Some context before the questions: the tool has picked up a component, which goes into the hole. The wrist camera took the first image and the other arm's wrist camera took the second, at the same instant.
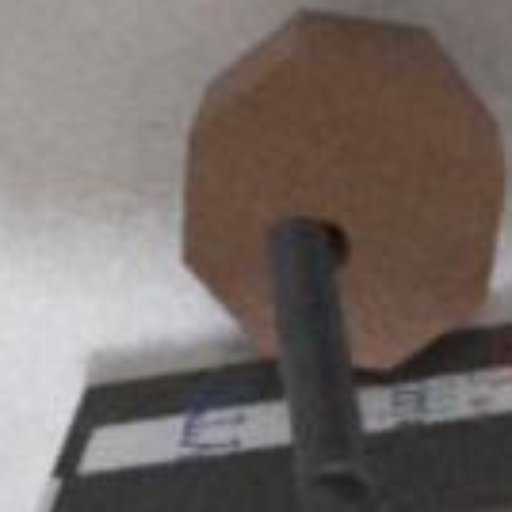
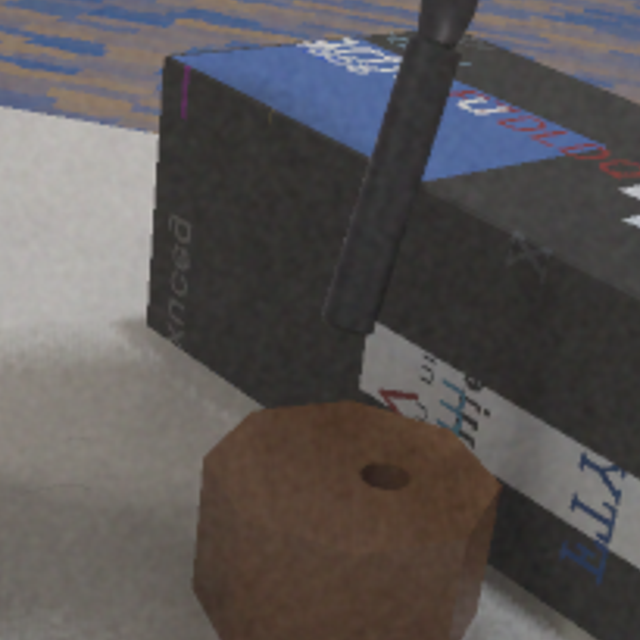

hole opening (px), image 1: (321, 247)
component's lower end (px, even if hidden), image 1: (295, 238)
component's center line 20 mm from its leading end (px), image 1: (315, 357)
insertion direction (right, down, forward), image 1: [-0.04, -0.55, 0.84]
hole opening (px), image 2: (385, 476)
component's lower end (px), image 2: (345, 329)
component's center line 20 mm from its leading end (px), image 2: (390, 187)
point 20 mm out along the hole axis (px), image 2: (403, 355)
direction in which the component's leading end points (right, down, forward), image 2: [-0.31, 0.94, 0.15]
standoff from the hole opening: 26.3 mm
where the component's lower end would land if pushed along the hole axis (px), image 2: (324, 494)
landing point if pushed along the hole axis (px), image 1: (308, 164)
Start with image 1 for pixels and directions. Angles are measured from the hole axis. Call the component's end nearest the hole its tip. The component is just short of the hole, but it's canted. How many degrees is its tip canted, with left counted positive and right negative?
+12°
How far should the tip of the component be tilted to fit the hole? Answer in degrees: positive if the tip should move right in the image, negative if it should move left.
+12°
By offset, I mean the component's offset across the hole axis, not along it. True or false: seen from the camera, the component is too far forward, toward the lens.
True
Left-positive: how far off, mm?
3.3 mm
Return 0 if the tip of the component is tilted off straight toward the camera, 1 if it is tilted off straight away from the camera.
0
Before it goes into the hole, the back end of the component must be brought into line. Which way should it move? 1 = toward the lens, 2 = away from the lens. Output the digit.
1
